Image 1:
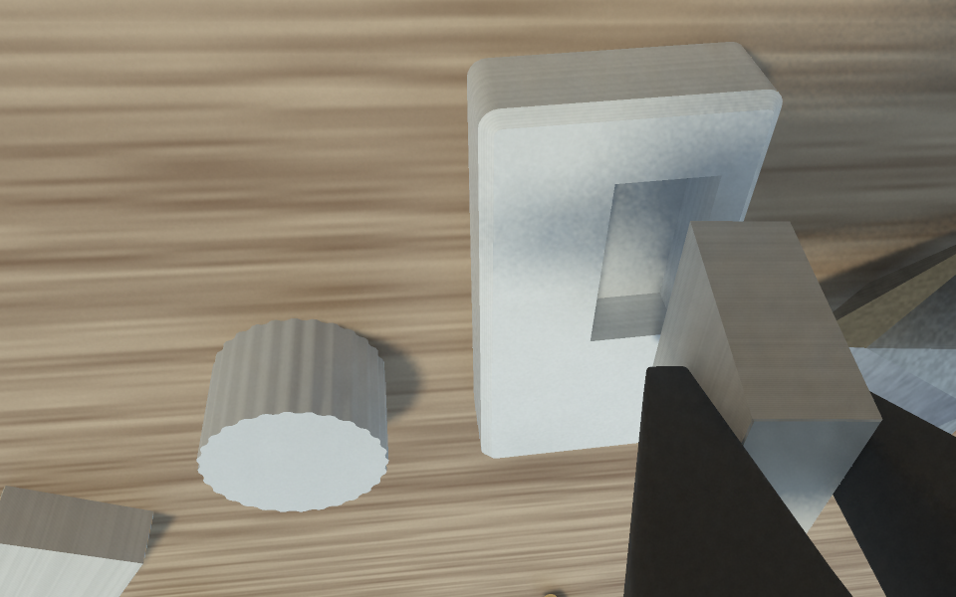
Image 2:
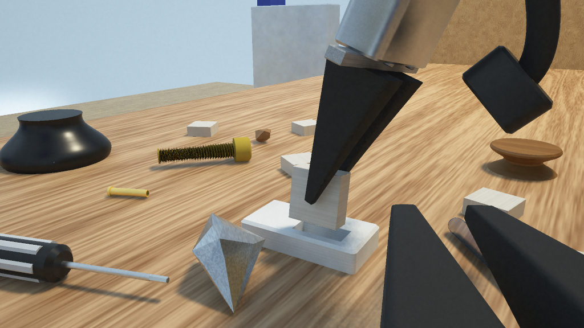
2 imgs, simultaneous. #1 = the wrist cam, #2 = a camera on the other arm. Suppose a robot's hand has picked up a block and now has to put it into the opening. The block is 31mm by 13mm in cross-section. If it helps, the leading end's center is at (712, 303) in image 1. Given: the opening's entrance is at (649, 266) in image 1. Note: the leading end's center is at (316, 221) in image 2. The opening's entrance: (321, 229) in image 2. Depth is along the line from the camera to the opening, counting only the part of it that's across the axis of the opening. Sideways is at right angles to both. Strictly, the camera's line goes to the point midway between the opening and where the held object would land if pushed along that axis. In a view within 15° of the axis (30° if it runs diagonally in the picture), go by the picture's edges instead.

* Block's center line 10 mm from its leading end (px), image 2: (318, 205)
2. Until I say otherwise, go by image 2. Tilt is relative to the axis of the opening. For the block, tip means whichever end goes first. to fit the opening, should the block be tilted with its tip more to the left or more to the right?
right
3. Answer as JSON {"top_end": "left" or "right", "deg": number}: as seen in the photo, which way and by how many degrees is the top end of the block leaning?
{"top_end": "right", "deg": 4}
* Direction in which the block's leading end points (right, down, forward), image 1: [0.01, -0.71, 0.71]
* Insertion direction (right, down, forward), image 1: [-0.12, -0.71, 0.69]
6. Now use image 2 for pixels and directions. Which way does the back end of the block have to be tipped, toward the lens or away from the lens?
Toward the lens
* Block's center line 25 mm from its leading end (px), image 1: (758, 449)
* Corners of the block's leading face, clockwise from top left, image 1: (689, 220), (789, 220), (731, 370), (651, 370)
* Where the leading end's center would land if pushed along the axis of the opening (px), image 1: (693, 261)
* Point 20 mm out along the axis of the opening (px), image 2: (321, 199)
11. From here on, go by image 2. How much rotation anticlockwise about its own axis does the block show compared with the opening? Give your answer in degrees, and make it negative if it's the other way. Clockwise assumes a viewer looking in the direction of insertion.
0
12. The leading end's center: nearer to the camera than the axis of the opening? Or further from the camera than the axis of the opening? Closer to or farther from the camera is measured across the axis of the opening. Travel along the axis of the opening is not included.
Nearer
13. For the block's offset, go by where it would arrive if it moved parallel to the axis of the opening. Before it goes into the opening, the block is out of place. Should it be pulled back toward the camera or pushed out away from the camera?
Pushed out
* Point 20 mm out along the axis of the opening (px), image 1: (691, 368)
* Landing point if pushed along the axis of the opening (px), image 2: (316, 234)
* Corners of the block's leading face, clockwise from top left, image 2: (288, 217), (299, 212), (344, 224), (335, 230)
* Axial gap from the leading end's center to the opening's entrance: 9 mm
